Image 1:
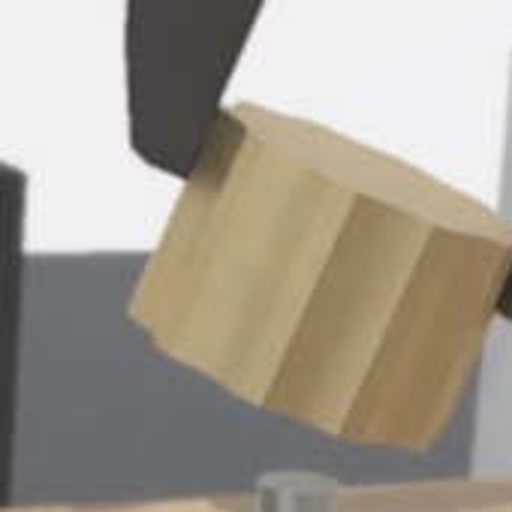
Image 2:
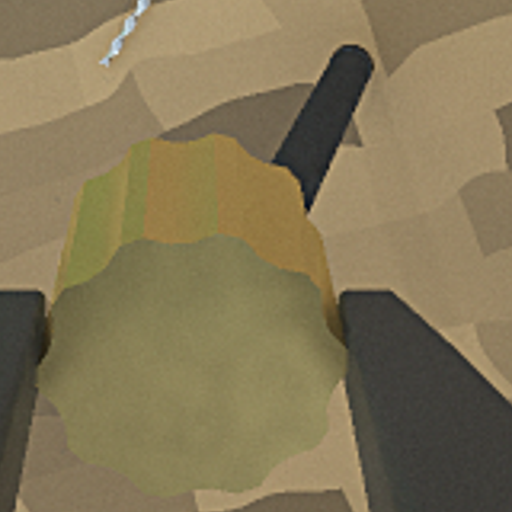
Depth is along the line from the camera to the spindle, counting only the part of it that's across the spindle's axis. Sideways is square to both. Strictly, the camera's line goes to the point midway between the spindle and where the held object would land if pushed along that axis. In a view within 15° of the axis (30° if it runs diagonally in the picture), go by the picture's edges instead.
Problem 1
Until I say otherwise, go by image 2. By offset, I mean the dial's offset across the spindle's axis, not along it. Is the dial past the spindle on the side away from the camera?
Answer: No
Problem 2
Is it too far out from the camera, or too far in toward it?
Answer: Too far in toward the camera, 13.4 mm.
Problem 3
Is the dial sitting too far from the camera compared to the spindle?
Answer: No
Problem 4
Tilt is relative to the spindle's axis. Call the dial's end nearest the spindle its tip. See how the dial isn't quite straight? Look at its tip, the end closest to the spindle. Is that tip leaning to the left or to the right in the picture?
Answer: Left
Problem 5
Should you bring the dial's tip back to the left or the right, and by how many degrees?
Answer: The right, 18°
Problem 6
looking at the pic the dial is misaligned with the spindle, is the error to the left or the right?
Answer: to the left
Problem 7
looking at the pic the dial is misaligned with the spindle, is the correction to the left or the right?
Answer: to the right
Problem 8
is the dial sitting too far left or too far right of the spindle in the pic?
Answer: too far left
